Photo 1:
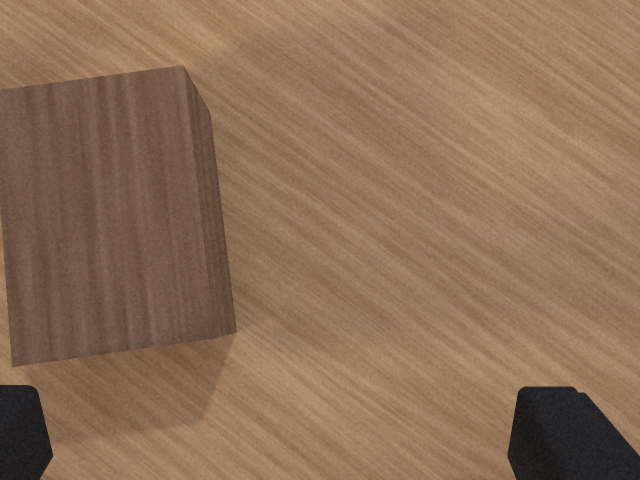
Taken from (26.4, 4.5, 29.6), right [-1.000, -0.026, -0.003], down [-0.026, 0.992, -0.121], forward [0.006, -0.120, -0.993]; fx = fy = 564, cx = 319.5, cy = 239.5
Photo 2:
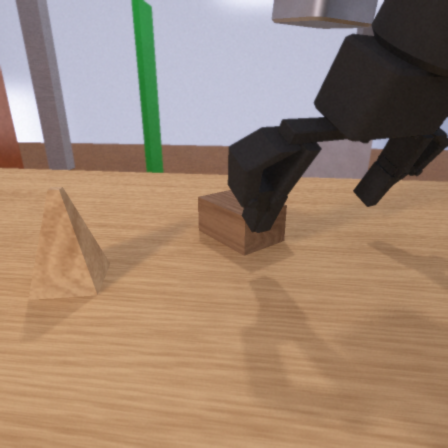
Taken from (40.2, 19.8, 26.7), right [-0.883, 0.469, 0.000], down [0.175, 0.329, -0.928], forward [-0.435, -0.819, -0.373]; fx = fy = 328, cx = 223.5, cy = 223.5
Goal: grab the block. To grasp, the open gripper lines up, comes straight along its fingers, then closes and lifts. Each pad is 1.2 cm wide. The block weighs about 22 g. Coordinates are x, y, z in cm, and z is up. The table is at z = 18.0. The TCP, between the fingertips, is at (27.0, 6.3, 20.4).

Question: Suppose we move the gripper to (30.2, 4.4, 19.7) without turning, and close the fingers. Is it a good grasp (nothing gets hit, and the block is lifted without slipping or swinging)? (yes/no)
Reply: yes
